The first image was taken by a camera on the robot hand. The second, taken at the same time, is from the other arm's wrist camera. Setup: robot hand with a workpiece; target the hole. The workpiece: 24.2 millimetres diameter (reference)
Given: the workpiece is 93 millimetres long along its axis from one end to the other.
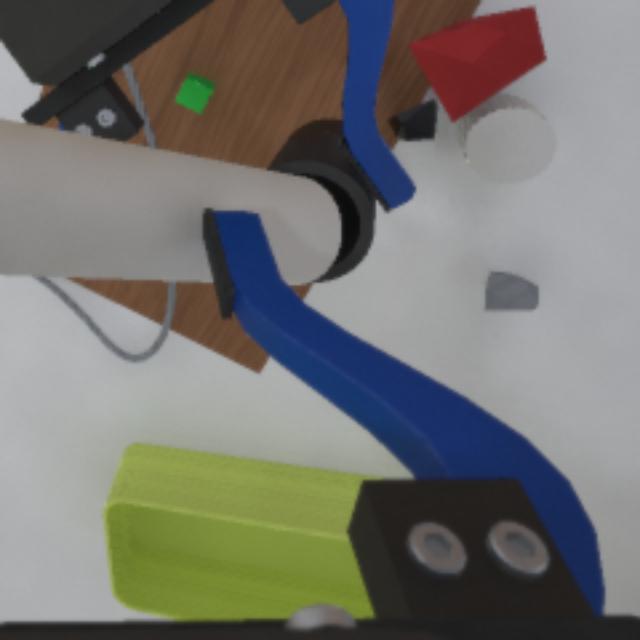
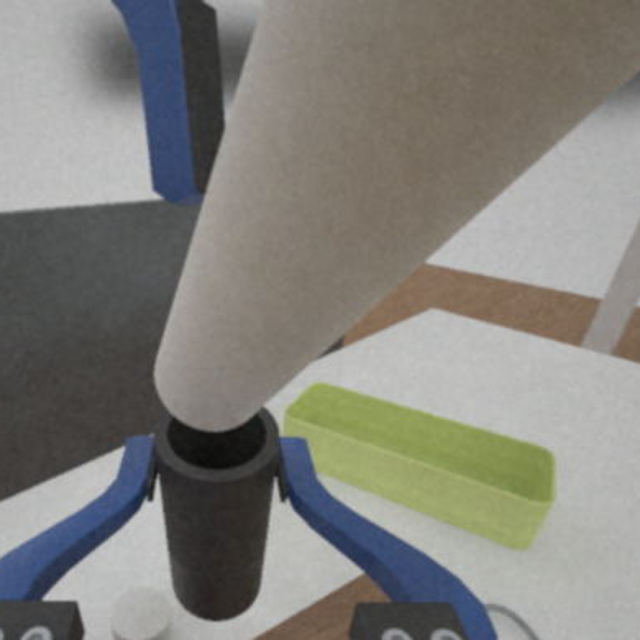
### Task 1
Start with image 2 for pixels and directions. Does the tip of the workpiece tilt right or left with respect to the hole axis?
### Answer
Left
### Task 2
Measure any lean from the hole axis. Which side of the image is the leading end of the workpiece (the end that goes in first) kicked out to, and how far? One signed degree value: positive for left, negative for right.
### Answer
14°
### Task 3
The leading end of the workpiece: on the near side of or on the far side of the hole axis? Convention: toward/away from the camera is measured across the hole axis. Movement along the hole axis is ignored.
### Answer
Near side
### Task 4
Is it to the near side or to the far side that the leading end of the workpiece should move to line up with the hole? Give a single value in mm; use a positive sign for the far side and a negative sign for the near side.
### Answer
3.5
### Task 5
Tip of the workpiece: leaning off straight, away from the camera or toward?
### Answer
Away
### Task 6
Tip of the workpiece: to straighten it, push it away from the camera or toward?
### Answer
Toward
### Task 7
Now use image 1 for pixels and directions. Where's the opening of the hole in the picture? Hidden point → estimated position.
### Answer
[307, 222]
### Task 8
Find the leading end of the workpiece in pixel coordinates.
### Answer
[295, 230]
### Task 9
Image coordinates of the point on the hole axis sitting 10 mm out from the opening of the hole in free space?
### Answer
[302, 234]
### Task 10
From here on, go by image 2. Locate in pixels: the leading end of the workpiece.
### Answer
[210, 377]
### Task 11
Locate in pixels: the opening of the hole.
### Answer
[216, 431]
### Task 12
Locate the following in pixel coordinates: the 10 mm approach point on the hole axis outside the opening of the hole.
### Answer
[216, 401]
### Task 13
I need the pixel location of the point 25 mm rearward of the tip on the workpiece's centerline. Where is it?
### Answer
[244, 323]
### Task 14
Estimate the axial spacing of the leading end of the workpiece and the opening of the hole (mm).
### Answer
19.7
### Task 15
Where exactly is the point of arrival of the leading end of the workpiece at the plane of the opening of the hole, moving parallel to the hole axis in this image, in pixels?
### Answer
[210, 441]
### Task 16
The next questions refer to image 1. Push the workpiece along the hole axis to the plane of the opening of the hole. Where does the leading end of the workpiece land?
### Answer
[304, 207]
